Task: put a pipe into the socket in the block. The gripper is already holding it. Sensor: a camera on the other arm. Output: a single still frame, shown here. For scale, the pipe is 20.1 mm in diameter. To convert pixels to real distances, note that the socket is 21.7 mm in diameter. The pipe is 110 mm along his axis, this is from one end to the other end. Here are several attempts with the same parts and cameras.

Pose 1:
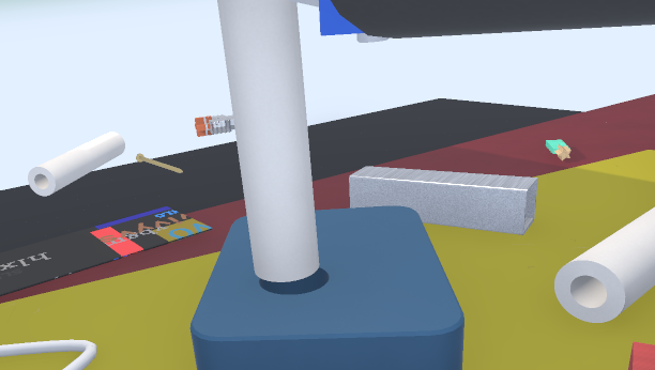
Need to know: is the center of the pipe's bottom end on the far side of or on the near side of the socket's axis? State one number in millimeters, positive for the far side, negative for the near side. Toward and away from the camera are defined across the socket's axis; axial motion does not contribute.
1.6

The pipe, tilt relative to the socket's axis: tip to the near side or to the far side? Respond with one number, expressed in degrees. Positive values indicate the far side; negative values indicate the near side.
1

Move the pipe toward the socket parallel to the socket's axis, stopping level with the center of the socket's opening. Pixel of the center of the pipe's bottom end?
(287, 277)

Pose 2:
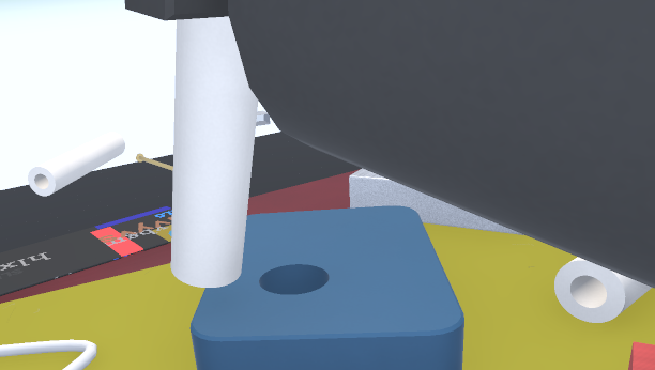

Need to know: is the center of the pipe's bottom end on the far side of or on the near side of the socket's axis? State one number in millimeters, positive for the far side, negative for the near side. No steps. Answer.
-10.4

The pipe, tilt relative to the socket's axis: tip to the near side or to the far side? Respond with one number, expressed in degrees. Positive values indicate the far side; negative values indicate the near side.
9

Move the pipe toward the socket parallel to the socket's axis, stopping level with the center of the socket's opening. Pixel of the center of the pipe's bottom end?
(211, 303)

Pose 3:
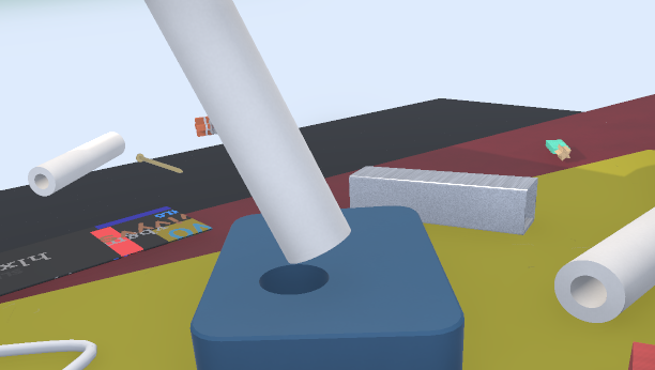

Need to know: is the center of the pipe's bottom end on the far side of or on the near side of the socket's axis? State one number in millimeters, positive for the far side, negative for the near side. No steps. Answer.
-7.6

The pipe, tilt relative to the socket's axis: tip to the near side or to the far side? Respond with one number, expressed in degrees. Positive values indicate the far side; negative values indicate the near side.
-7

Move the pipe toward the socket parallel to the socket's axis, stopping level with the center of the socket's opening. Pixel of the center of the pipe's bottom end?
(321, 287)

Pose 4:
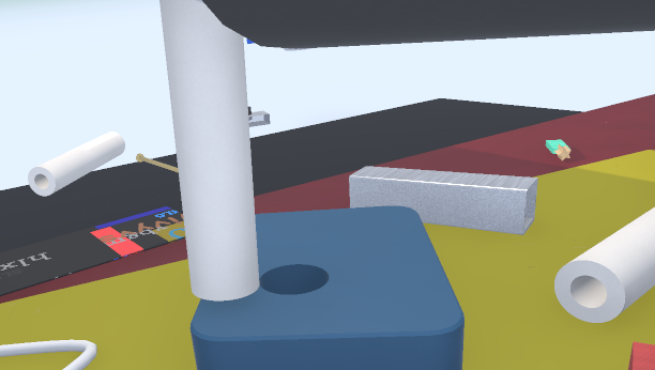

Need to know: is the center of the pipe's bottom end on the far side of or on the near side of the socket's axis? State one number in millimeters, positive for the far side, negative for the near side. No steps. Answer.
-7.9

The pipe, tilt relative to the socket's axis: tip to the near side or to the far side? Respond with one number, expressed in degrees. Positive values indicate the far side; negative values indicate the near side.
-2

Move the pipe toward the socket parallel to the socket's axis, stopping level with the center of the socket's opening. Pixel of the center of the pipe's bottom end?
(226, 297)

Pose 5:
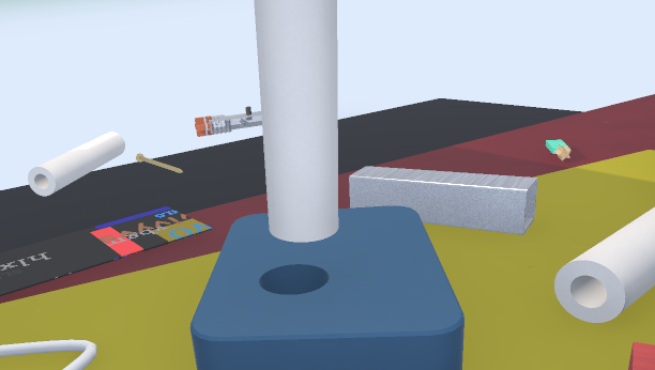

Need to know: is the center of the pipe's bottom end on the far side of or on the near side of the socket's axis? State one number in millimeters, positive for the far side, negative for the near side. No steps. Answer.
-3.4

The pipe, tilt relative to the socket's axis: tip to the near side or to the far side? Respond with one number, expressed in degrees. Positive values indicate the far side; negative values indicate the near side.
4

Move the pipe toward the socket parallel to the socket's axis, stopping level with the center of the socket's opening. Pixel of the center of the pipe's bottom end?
(307, 282)

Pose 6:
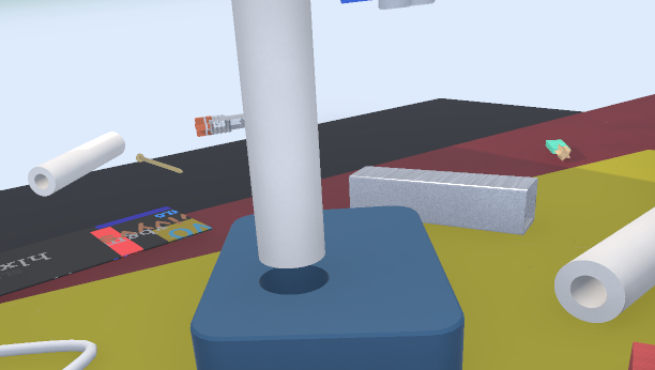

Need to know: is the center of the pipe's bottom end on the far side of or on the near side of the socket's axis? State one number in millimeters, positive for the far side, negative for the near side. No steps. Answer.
0.0

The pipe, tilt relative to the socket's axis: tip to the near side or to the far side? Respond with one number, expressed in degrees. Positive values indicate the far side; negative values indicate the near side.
0

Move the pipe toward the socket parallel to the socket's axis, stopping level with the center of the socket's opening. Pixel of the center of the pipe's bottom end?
(293, 278)

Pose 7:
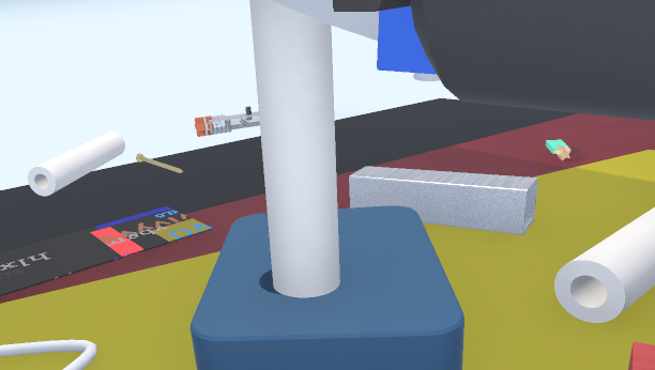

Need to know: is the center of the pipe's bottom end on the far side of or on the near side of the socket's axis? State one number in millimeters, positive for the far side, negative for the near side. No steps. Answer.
-4.2

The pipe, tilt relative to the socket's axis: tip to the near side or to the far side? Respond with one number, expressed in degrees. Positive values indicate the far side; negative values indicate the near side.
-1

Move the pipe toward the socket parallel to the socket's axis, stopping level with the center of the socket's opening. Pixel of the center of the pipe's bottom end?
(306, 283)
